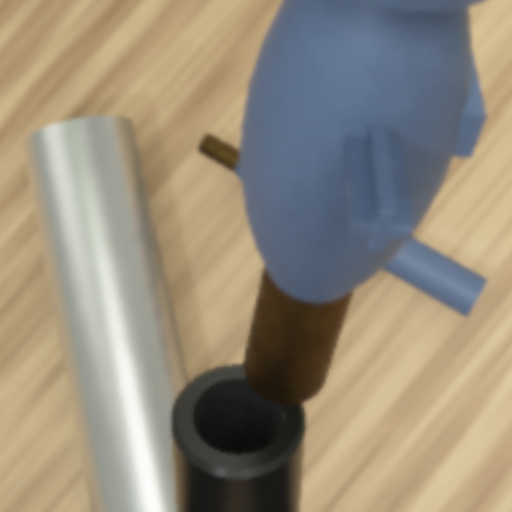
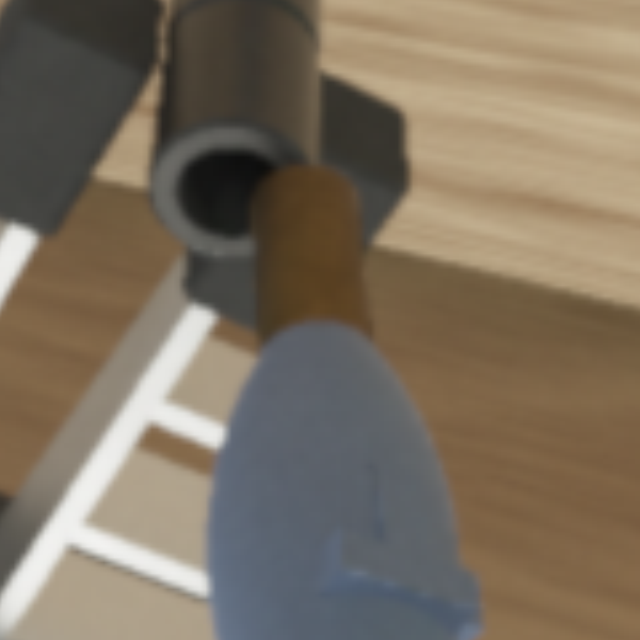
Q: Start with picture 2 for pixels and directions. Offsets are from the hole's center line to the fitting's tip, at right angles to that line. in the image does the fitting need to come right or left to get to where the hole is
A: left
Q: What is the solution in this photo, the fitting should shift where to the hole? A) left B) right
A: A
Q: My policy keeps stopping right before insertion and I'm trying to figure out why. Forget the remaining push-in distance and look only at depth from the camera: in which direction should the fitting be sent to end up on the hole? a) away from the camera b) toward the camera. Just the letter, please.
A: a
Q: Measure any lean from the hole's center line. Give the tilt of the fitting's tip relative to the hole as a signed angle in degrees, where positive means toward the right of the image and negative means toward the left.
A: -4.6°
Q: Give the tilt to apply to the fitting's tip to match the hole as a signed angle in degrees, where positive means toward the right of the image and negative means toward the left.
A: +4.6°
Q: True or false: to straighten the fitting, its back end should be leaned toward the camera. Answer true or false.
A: true
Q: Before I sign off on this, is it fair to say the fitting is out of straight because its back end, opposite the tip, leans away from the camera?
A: Yes
